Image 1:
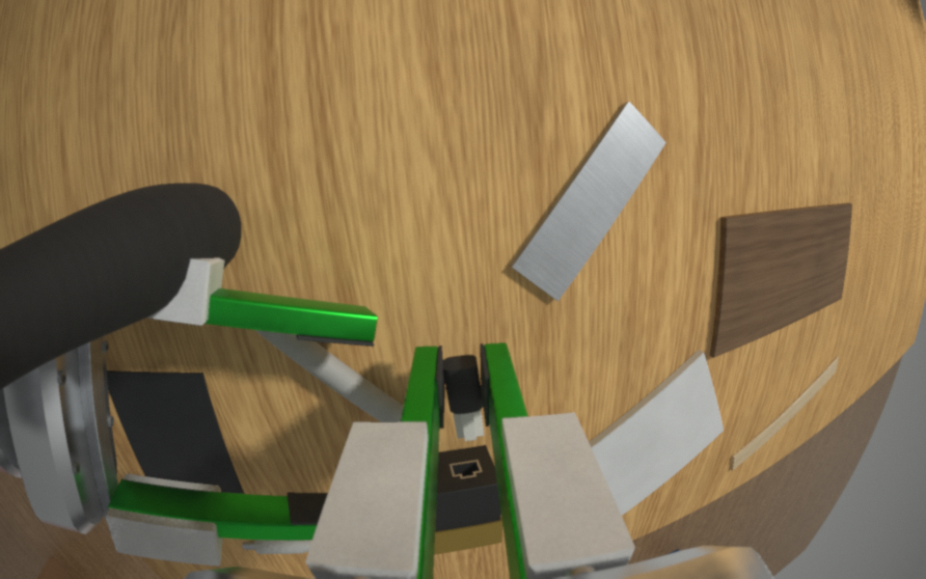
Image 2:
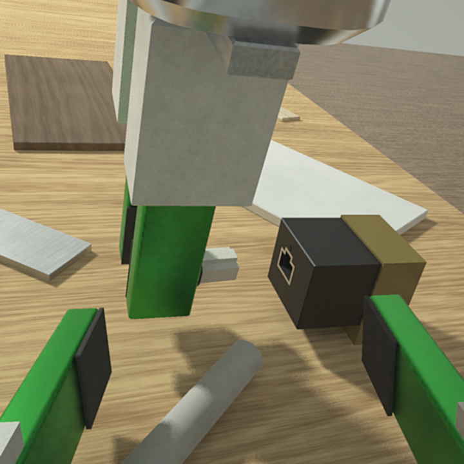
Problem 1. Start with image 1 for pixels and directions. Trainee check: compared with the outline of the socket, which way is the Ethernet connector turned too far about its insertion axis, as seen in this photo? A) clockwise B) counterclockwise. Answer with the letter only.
A
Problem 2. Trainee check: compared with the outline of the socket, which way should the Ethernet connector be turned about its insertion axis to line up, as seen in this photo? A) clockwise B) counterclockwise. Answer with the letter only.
B
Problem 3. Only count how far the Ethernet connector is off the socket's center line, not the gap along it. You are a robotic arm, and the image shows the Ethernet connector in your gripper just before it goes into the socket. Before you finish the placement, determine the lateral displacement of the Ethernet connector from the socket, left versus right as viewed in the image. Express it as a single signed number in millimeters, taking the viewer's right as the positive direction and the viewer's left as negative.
+3 mm
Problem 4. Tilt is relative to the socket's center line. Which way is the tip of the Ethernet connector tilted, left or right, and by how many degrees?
Right, 5 degrees
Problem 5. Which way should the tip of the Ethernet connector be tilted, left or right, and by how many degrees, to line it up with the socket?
Left, 5 degrees
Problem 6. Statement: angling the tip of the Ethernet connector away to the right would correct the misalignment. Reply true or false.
false
